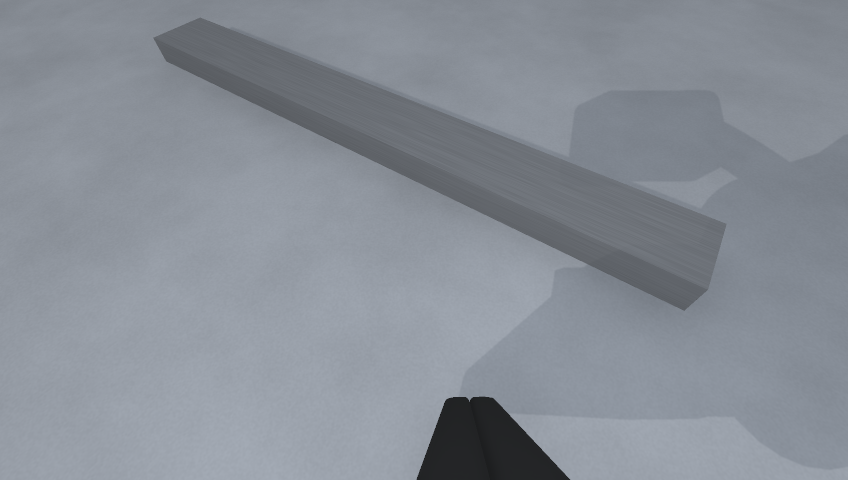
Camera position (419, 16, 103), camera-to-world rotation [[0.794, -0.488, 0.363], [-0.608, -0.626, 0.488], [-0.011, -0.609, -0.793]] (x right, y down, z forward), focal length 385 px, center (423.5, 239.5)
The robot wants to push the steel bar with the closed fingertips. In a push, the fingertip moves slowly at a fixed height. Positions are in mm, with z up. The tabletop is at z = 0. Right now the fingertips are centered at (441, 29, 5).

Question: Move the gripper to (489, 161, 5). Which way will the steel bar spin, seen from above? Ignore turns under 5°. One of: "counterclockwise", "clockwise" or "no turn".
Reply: no turn

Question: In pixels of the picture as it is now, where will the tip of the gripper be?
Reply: (354, 94)

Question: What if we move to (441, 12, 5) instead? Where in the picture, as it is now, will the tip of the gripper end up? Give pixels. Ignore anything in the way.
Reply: (520, 471)
